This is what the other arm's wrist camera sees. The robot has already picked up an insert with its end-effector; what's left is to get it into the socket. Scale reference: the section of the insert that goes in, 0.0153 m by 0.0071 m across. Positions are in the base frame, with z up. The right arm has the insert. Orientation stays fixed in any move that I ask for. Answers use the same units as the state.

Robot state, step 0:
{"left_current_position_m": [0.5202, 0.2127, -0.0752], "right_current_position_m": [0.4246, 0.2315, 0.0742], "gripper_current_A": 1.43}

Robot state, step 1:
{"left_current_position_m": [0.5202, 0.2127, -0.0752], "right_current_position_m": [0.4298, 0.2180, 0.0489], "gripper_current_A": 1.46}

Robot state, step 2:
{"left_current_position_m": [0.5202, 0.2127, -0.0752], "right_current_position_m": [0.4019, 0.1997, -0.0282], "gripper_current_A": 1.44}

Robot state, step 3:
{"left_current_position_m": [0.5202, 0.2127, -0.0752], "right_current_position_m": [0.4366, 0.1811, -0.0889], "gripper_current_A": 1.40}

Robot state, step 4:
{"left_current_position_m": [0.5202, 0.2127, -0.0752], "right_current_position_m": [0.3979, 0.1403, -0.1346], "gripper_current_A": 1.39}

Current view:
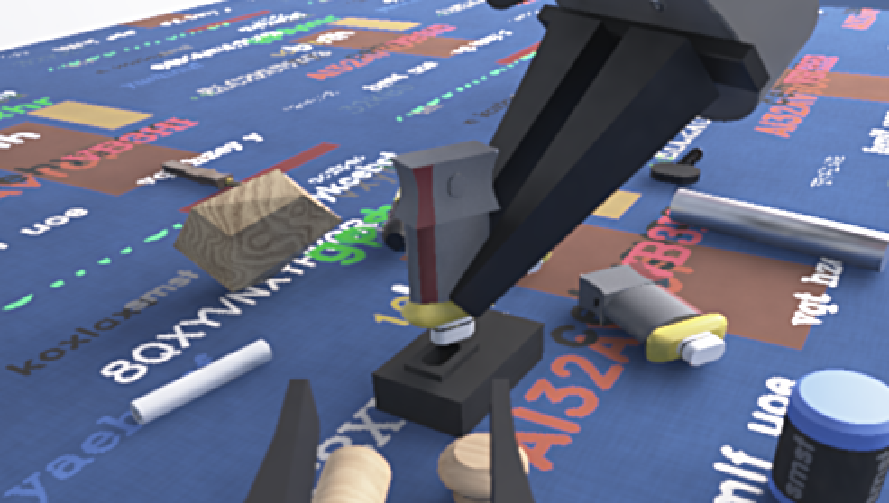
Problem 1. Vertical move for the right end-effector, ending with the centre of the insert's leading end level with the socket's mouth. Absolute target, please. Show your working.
Now at [0.3979, 0.1403, -0.1346]
Move by [0.0000, 0.0000, -0.0023]
x: 0.3979 + 0.0000 = 0.3979
y: 0.1403 + 0.0000 = 0.1403
z: -0.1346 - 0.0023 = -0.1369
Final answer: [0.3979, 0.1403, -0.1369]
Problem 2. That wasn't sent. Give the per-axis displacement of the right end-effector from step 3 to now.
[-0.0387, -0.0408, -0.0457]
